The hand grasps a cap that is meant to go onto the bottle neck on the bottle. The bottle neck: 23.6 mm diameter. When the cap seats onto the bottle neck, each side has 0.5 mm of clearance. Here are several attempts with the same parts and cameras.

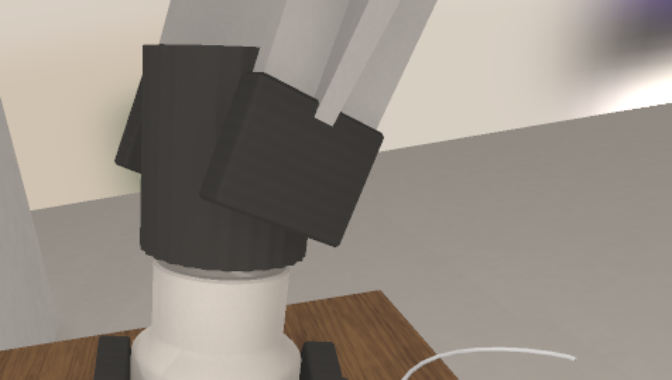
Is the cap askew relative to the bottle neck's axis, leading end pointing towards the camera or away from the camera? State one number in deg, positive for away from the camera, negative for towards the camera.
0

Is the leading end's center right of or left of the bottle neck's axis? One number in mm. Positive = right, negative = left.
0

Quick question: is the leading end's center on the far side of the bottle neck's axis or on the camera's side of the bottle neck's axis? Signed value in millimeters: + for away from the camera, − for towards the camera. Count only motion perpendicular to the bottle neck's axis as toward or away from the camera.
0

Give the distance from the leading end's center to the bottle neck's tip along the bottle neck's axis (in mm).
2 mm

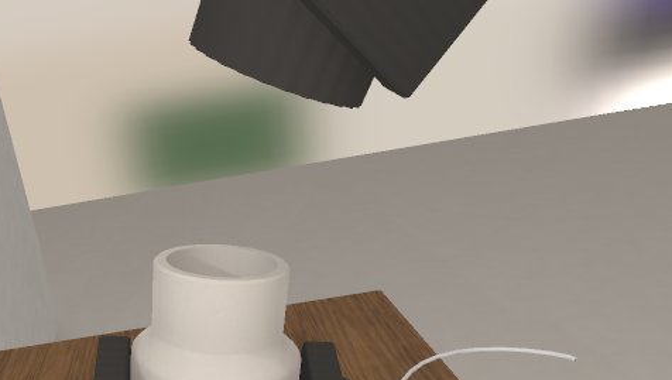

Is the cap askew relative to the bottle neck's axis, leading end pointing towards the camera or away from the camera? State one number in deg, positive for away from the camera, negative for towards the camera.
9

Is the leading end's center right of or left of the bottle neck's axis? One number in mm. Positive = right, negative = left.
6

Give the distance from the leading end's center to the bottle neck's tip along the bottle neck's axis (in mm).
31 mm

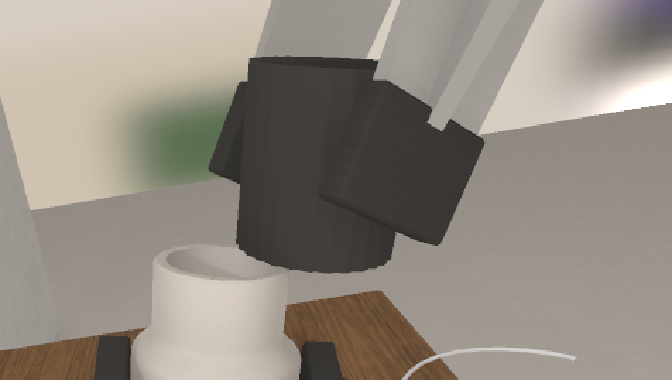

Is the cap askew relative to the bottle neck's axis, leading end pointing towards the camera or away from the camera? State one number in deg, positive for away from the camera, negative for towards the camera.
4

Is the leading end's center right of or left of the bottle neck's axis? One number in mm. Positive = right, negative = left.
16

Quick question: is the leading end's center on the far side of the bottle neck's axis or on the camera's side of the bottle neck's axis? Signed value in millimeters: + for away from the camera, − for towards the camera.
11

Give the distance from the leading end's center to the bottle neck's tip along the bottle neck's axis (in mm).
1 mm

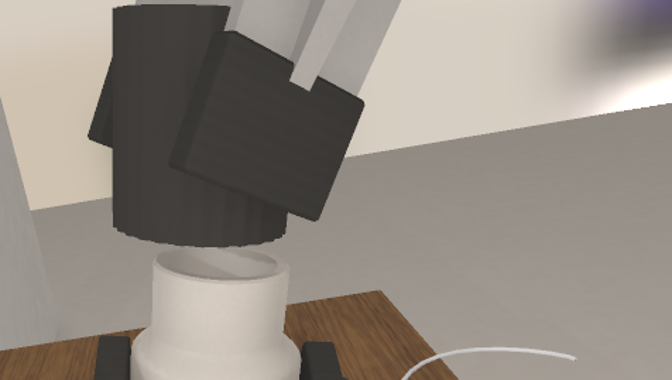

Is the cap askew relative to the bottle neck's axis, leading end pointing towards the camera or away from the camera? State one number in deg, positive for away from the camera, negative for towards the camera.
0

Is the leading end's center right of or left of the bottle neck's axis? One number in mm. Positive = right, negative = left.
-4

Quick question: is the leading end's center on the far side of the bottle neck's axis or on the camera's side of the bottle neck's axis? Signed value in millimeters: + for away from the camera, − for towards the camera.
-4

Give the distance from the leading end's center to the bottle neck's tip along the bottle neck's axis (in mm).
7 mm

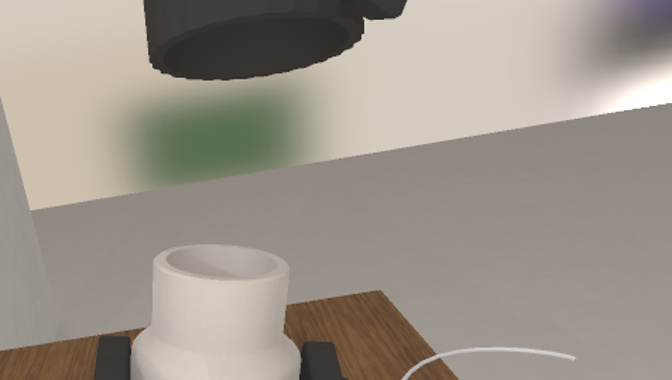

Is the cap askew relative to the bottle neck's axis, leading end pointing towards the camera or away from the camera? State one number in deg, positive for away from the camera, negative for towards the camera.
-14

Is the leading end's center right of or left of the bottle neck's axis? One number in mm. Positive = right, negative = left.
3

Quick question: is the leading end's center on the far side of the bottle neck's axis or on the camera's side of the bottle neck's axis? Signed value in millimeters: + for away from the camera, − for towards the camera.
-14

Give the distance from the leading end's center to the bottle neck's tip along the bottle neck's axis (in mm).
33 mm

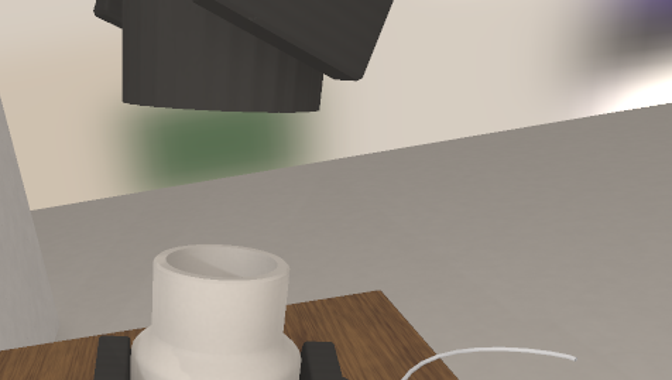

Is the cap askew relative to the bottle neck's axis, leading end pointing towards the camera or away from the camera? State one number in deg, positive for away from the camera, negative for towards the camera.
0

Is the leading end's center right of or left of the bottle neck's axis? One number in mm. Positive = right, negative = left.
-2

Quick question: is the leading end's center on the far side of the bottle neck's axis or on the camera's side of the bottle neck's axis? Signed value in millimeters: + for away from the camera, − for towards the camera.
-10

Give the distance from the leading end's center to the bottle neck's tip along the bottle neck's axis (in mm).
26 mm

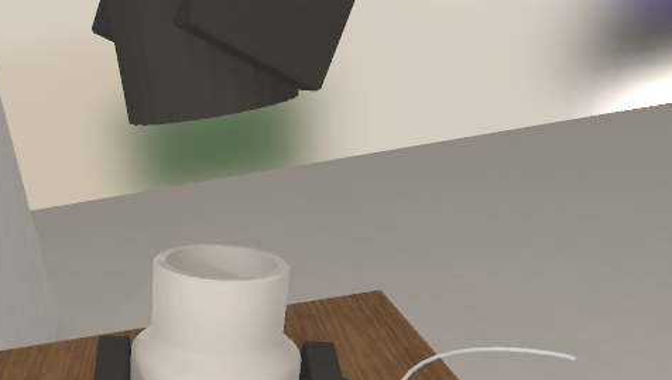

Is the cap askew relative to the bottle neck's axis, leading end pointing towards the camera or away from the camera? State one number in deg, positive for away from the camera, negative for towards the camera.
3

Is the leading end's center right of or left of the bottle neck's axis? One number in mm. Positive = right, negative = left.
-3

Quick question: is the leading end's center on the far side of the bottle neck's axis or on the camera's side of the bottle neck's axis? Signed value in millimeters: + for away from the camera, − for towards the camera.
5

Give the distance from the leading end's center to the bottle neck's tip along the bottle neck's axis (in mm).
25 mm

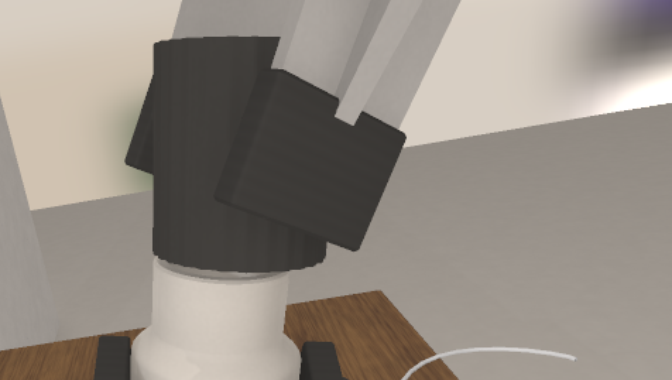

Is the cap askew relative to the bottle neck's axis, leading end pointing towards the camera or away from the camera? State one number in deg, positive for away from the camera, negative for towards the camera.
-3

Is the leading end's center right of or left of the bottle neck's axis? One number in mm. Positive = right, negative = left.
3

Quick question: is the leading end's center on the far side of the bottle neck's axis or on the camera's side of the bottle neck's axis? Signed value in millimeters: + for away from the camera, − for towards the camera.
-4

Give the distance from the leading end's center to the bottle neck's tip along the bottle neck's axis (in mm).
3 mm
